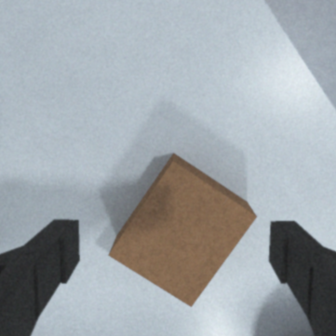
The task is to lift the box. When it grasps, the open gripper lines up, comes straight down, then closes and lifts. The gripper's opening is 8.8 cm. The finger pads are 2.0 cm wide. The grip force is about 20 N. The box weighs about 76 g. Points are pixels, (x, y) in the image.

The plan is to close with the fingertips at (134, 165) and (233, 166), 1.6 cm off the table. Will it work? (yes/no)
no
